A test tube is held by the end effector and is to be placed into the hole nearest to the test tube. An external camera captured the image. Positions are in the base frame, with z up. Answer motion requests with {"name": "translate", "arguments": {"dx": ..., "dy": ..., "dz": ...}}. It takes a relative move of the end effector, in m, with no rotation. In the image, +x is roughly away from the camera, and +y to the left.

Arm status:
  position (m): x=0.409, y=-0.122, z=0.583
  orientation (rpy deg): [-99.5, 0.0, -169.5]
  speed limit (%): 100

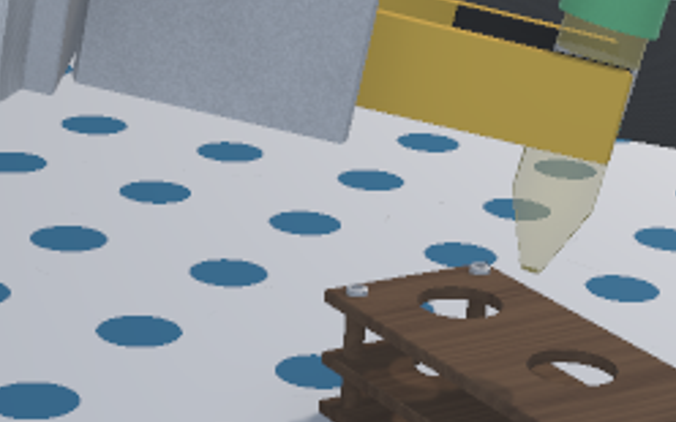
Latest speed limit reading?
100%

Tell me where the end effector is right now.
x=0.409, y=-0.122, z=0.583
